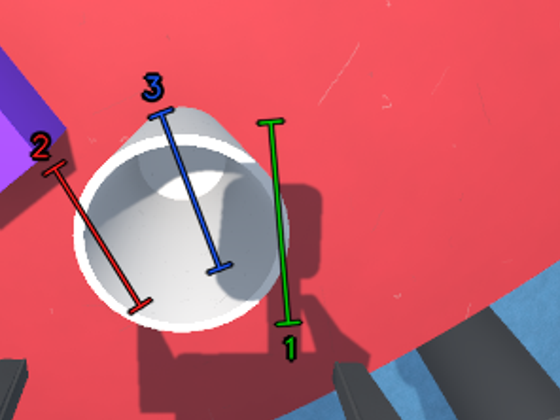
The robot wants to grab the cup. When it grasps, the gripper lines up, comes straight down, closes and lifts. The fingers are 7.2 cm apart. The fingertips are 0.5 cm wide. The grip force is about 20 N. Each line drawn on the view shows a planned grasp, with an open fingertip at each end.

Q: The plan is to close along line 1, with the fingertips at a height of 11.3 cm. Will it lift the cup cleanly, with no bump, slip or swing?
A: No
